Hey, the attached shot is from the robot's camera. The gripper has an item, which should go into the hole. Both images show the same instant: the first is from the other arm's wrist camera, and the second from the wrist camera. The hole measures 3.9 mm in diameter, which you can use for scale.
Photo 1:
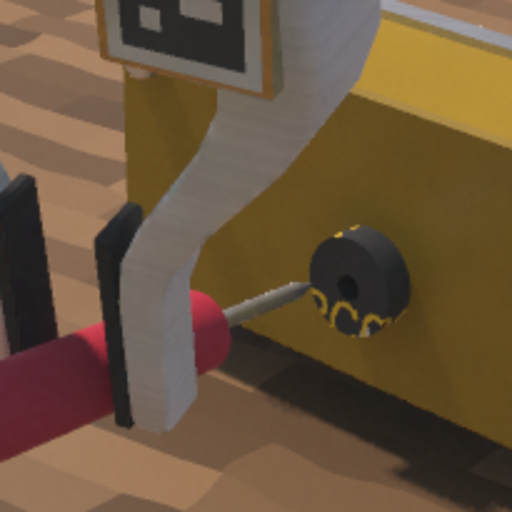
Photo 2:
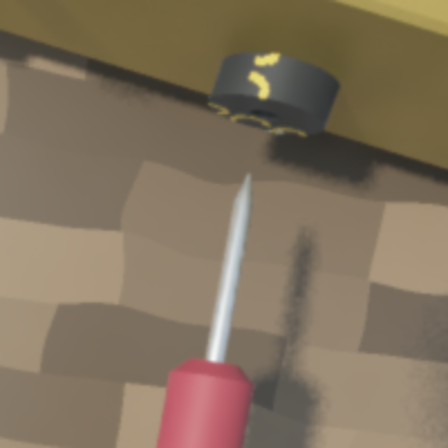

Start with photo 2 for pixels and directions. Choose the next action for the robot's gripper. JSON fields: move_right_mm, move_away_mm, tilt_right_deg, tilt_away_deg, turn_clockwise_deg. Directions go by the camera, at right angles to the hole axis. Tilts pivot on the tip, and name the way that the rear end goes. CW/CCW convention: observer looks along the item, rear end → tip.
{"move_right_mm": -0.5, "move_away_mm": 3.0, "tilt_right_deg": -9, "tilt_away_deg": 6, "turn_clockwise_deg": 0}
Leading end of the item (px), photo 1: x=310, y=285
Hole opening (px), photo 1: x=348, y=287
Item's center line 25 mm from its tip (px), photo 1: x=201, y=329
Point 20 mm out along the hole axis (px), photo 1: x=251, y=334
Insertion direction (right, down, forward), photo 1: [0.65, -0.45, 0.61]
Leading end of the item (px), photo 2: x=249, y=174
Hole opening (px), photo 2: x=265, y=115
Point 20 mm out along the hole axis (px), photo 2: x=211, y=268
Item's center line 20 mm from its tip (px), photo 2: x=219, y=332
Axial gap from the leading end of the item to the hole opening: 7.9 mm
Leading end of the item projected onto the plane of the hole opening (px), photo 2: x=271, y=109
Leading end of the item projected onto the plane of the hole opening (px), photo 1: x=347, y=267
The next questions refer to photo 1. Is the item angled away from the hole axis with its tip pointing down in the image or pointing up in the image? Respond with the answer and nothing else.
Down
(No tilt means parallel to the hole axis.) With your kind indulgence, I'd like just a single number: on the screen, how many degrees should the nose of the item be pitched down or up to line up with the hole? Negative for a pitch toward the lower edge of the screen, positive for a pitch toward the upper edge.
+2°
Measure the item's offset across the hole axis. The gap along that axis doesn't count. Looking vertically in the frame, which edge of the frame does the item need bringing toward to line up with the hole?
The bottom edge
